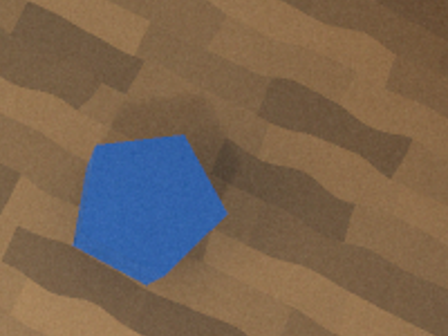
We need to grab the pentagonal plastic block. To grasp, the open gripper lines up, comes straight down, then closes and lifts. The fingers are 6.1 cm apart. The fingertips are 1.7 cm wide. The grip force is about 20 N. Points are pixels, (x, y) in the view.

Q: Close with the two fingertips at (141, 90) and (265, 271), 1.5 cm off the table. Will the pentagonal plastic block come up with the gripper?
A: Yes
